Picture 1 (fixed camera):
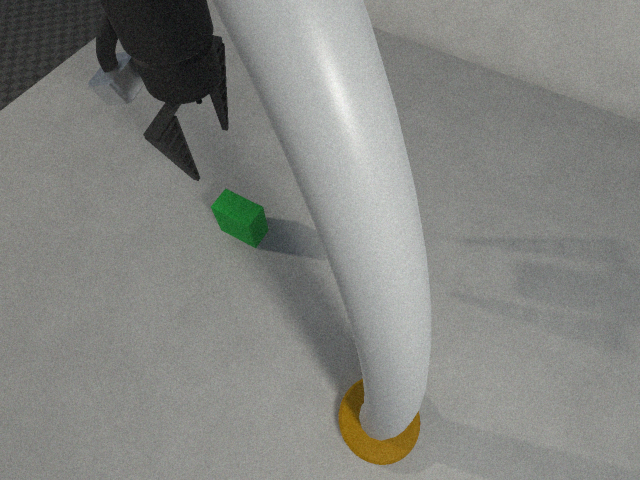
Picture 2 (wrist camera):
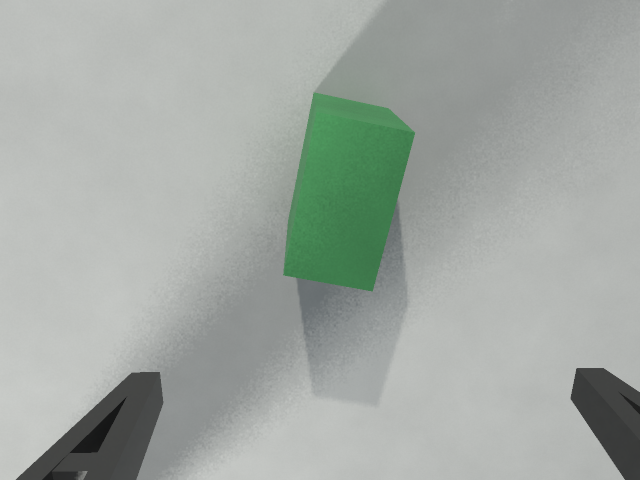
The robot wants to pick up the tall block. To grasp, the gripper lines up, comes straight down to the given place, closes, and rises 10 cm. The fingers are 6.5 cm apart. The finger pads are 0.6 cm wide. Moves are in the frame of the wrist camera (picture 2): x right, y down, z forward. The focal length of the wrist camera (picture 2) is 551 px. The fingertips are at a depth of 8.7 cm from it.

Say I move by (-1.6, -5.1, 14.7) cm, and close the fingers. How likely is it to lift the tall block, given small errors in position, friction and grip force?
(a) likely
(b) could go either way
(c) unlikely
b

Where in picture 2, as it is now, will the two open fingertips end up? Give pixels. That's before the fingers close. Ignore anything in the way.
(223, 173) and (377, 173)
